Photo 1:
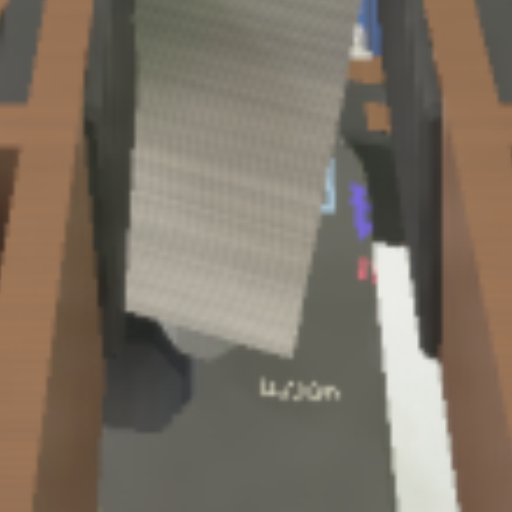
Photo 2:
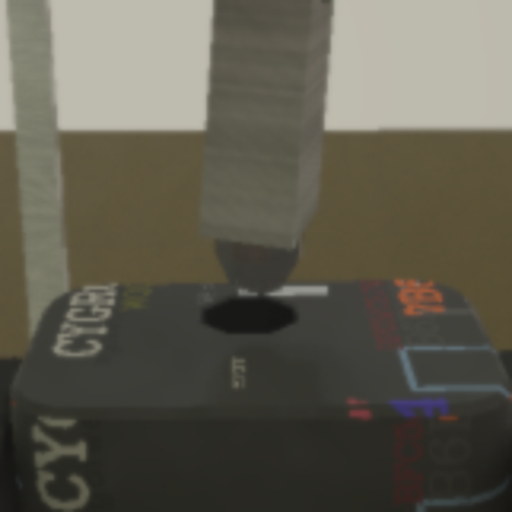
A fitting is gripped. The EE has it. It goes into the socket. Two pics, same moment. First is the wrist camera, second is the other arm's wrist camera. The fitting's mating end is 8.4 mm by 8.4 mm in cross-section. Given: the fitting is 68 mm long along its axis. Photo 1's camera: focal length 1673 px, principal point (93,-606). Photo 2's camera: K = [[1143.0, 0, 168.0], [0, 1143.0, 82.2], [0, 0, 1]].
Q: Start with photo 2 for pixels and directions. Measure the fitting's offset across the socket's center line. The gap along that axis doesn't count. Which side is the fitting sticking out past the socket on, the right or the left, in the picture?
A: right

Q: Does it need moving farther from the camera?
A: Yes.

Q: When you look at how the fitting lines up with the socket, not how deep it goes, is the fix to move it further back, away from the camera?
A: Yes

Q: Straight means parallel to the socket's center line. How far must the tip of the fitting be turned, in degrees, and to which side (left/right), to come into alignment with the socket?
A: 6 degrees, right

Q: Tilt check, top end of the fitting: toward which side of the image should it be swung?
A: Left
